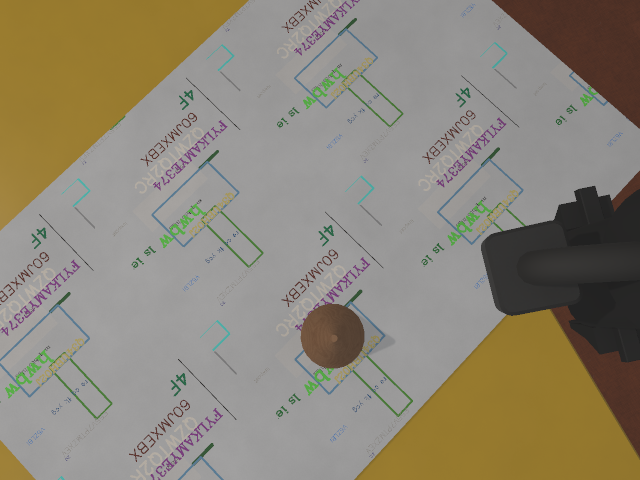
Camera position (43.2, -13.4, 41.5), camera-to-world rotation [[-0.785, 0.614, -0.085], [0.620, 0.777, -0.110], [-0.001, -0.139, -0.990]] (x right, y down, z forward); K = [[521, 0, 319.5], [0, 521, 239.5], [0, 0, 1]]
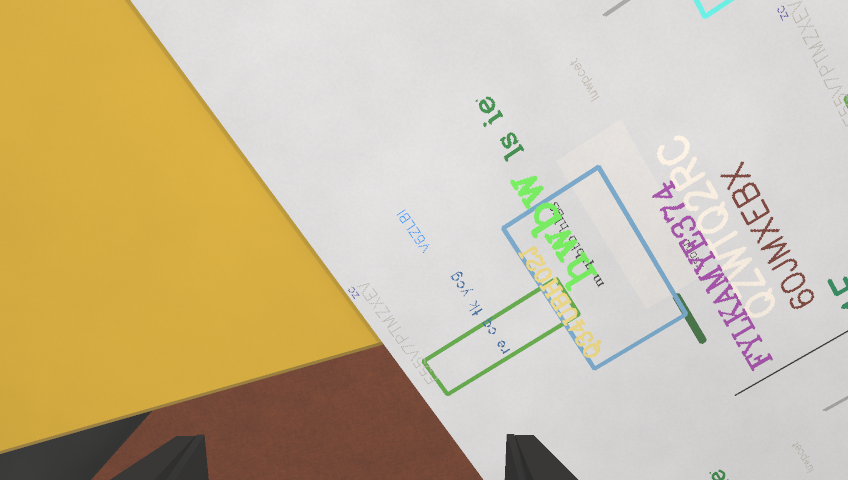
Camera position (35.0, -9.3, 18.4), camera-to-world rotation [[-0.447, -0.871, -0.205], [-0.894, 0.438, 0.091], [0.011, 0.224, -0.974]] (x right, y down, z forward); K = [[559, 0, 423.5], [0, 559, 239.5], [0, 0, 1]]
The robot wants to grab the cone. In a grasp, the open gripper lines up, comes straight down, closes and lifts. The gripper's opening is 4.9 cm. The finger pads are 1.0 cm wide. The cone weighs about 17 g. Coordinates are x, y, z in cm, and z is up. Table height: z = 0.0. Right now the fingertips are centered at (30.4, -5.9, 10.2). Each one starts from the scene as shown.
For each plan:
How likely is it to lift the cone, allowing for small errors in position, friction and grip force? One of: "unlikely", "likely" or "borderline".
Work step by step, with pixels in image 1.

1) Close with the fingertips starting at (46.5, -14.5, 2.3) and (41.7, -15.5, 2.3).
Open fingertips: (276, 329) and (318, 278)
Their height above the table: 2.3 cm
Way in: clear.
Between the pads: nothing. They close 1.9 cm to the side of it.
Answer: unlikely

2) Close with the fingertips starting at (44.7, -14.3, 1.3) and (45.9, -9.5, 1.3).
Open fingertips: (297, 316) and (324, 376)
Their height above the table: 1.3 cm
Way in: clear.
The fingers overlap it by 0.8 cm from their tips.
They meet a corner or a slope.
That's too steep for friction to hold.
Answer: unlikely
